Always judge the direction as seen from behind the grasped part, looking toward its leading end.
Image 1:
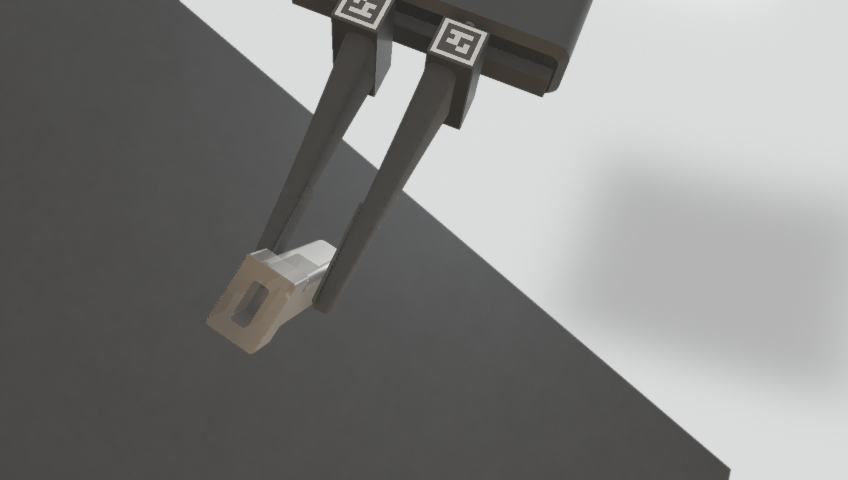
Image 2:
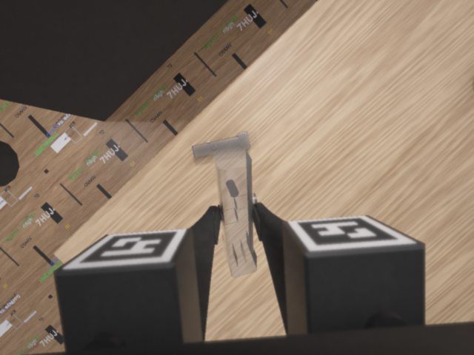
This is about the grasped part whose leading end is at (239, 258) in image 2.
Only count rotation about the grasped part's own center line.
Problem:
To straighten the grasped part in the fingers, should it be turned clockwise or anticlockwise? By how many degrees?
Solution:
clockwise, 13°

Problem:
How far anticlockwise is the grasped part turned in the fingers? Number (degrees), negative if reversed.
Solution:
13
